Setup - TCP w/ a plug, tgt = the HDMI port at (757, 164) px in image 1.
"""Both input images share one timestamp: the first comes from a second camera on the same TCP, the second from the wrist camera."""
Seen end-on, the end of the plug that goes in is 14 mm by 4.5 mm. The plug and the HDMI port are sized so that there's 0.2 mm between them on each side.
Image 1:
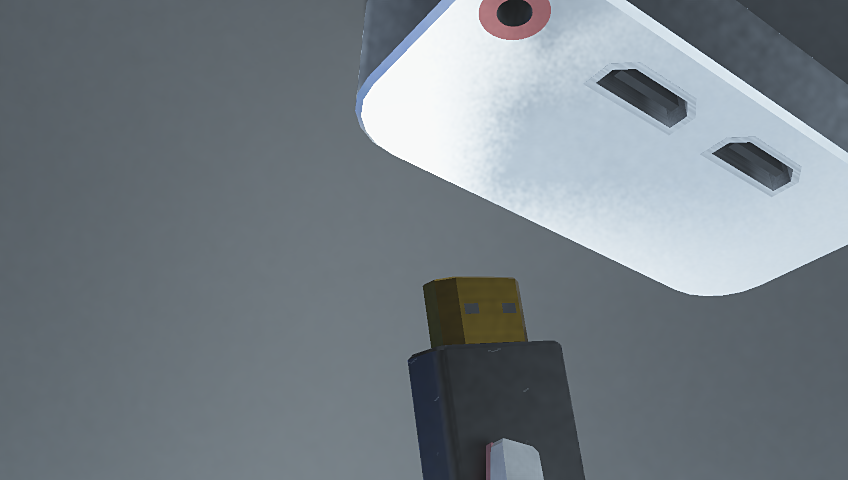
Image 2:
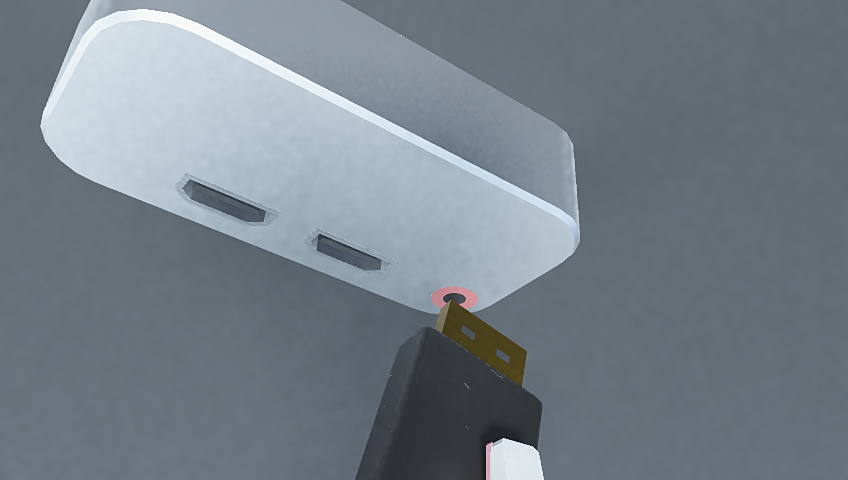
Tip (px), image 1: [475, 280]
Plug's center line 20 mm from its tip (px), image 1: [499, 434]
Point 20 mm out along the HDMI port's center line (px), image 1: [786, 281]
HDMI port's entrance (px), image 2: [225, 203]
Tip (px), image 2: [480, 332]
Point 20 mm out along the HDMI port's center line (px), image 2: [201, 311]
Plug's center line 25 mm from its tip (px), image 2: [450, 468]
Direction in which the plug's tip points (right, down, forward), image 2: [0.21, -0.58, 0.79]
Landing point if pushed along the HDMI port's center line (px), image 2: [481, 214]
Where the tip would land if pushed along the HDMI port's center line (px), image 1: [474, 155]

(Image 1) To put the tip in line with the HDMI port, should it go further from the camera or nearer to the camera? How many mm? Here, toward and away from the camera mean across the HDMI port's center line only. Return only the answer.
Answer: Further, 11 mm

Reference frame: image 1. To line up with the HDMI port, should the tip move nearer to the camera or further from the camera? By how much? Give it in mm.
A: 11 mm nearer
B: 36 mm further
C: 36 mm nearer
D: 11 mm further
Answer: D

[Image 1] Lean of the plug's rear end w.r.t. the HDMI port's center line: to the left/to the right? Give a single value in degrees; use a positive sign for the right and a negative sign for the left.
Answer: +4.3

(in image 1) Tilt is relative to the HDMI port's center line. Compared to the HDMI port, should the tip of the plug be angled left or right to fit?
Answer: Right.

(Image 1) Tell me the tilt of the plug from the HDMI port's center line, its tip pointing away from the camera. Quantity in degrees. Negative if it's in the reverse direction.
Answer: -20.7

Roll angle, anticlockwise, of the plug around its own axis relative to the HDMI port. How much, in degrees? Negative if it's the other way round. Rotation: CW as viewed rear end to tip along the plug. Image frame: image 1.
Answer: +3.4

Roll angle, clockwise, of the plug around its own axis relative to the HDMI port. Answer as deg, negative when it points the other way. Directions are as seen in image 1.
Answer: -3.4

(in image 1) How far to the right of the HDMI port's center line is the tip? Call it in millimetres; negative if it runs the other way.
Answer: -40

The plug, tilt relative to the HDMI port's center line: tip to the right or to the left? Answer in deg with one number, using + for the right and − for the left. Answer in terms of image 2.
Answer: +11.8
